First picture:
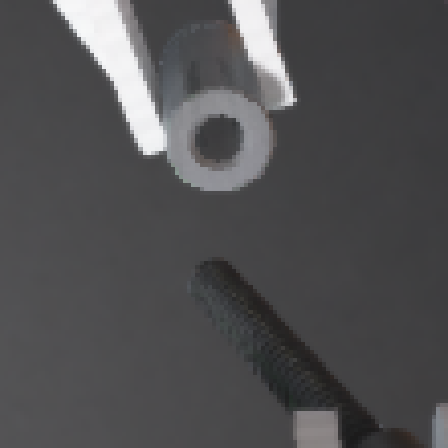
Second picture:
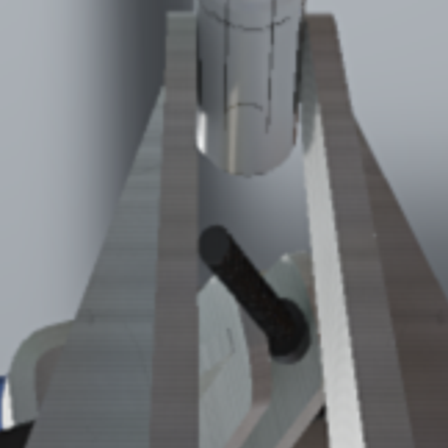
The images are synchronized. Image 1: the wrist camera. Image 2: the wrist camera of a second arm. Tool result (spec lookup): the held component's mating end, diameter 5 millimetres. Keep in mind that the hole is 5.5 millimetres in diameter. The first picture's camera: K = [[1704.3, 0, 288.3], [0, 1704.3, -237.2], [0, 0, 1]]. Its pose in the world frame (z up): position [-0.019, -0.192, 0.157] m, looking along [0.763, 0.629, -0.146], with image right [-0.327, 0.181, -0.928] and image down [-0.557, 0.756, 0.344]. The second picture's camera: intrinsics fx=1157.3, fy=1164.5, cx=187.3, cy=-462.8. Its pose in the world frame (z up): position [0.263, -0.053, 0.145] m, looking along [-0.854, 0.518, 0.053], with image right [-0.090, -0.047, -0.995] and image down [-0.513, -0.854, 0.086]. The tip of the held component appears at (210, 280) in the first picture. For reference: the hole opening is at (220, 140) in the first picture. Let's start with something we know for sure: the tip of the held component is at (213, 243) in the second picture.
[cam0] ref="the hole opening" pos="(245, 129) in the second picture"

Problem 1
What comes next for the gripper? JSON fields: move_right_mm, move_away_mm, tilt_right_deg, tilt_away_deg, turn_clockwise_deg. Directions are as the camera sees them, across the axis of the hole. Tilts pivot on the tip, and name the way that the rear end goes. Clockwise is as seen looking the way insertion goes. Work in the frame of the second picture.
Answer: {"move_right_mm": 3.7, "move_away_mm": -2.7, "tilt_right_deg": -18, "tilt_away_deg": -12, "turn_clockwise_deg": 0}
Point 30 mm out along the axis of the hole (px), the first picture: (237, 250)
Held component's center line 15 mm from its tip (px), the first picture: (278, 357)
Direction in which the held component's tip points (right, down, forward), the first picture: [-0.44, -0.19, 0.88]
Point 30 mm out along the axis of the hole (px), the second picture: (240, 275)
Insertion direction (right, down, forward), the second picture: [0.00, -0.88, -0.47]
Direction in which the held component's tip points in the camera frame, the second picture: [-0.32, -0.73, -0.60]
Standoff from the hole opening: 27.9 mm
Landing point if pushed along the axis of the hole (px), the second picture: (216, 107)
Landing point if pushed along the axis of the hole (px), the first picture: (198, 174)
